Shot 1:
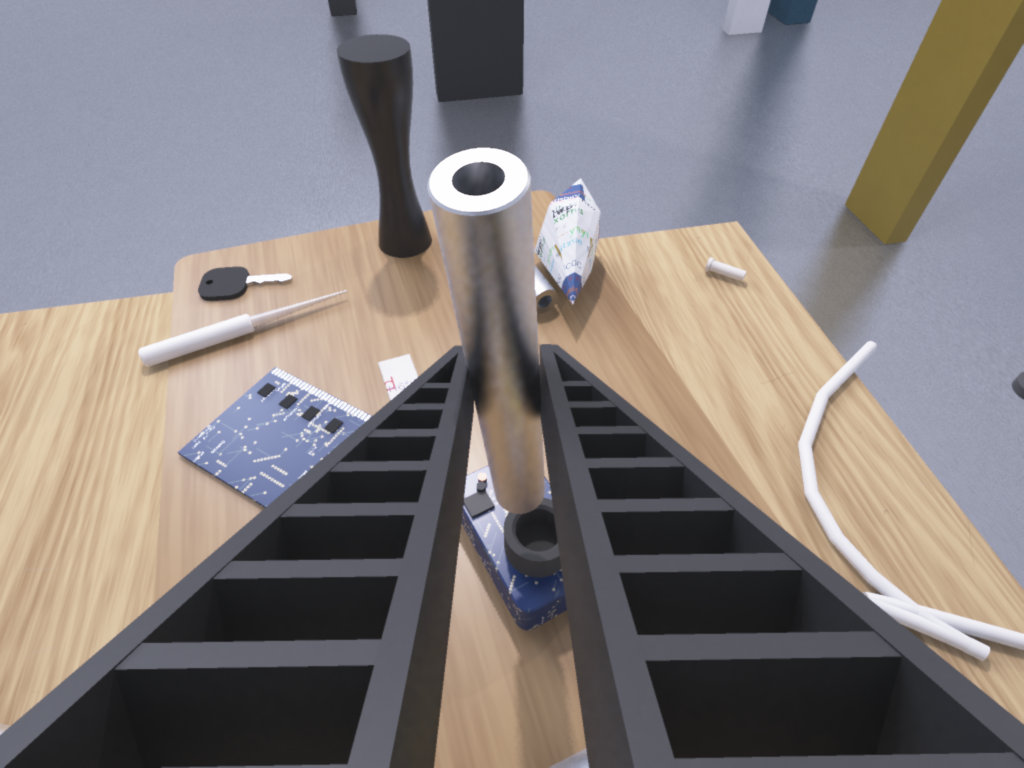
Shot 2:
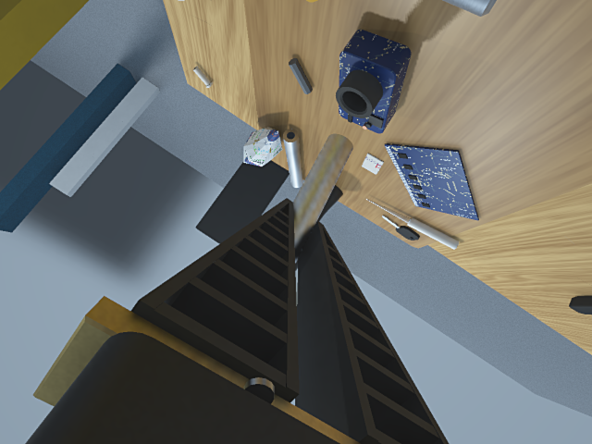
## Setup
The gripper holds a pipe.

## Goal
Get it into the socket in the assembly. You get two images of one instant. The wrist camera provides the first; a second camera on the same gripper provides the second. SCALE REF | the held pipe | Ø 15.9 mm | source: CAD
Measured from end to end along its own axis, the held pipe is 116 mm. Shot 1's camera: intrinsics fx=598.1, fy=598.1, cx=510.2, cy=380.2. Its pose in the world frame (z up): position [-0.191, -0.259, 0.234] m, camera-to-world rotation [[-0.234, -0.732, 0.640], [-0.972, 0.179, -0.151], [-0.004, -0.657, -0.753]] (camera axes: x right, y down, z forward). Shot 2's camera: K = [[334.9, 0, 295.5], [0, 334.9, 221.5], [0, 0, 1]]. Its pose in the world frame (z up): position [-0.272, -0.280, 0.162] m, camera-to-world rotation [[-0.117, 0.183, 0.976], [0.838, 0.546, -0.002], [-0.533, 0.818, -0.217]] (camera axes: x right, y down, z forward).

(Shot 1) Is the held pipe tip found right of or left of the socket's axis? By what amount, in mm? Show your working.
Tip at (519, 489), socket at (538, 528)
Gap along the axis ≈ 25.2 mm
Pushed straight in, it lands at (519, 527)
Its miss has a component of 19.4 px left
Scale that way ≈ 2.9 px/mm
Offset = 19.4 / 2.9 = 6.7 mm
Final answer: Left, 6.7 mm

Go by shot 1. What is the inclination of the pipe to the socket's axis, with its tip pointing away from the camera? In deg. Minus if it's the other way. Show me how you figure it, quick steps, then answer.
If it were straight, the pipe would be seen about 31° from end-on
It's seen about 24° from end-on
Its tail end leans 31 - 24 = 7° toward the camera, so its tip points away from the camera
Final answer: 7

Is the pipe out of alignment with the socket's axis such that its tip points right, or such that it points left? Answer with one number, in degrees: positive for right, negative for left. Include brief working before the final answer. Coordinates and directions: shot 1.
Tip at (519, 489)
50 mm back along its center line: (508, 406)
If it were straight, that would be at (521, 385)
The difference has a component of 11.3 px left
At about 4.04 px/mm, that's 11.3 / 4.04 = 2.8 mm
Its tail end leans asin(2.8 / 50) = 3° that way, so its tip points right
Final answer: 3
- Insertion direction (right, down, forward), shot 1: [0.00, 0.66, 0.75]
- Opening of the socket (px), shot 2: (353, 103)
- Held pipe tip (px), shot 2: (340, 143)
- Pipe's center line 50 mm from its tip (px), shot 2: (302, 216)
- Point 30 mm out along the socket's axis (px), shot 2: (327, 142)
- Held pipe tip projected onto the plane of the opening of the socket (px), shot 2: (361, 110)

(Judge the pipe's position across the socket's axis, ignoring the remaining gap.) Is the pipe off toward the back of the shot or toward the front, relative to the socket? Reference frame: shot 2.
Toward the back

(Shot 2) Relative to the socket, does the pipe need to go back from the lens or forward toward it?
Forward toward the lens, 1.4 mm.
